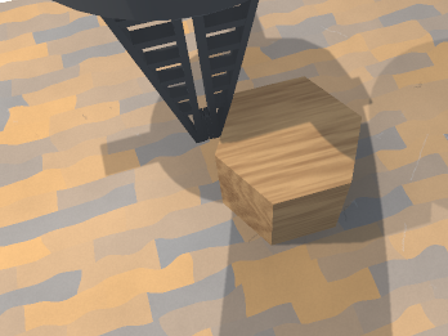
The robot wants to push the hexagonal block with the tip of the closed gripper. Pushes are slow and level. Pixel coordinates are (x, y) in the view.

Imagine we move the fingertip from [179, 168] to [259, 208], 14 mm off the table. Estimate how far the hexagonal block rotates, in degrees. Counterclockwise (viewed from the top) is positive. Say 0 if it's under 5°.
38
